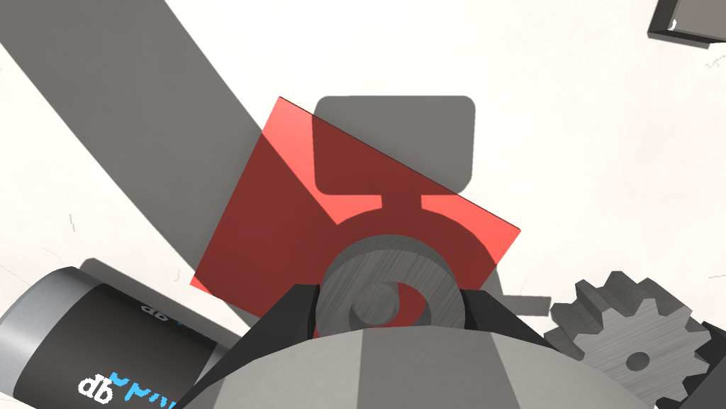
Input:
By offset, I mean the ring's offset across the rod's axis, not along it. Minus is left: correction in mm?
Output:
-4.6 mm
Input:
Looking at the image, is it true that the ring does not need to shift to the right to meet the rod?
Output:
Yes
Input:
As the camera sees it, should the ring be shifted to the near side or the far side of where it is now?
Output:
the far side
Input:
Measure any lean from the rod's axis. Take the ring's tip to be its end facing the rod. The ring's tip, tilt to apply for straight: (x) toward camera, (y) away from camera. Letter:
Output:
x
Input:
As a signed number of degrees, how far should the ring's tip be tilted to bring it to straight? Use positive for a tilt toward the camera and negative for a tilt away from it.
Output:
+1.8°
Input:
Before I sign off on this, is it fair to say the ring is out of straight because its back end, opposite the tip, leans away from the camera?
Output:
No
